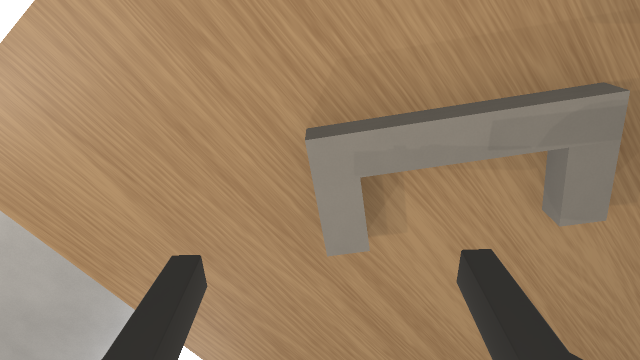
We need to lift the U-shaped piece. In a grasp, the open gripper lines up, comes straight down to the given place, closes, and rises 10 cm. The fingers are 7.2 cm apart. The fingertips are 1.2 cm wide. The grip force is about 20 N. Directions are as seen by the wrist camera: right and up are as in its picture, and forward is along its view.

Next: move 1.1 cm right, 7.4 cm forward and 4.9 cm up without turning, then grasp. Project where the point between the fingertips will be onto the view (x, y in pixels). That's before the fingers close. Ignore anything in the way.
(349, 129)

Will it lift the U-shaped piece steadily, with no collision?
No.

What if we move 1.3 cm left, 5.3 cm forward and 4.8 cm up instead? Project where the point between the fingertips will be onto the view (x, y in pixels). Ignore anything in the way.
(295, 126)

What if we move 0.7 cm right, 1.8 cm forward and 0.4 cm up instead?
(349, 244)

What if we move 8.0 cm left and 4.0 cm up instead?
(45, 126)

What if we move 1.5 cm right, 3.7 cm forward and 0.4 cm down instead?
(367, 257)
